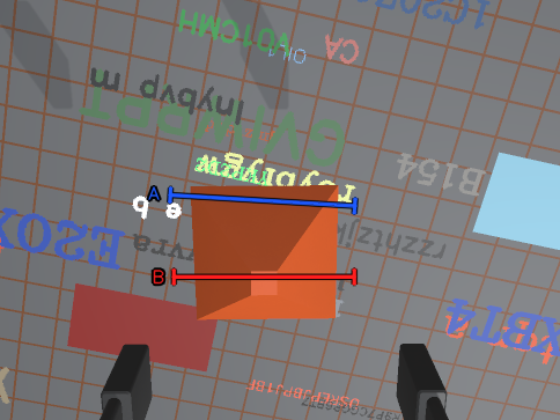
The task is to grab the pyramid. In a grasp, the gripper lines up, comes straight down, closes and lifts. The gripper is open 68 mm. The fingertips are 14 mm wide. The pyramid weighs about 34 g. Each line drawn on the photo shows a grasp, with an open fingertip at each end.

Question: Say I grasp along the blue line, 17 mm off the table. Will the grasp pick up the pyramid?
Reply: No.
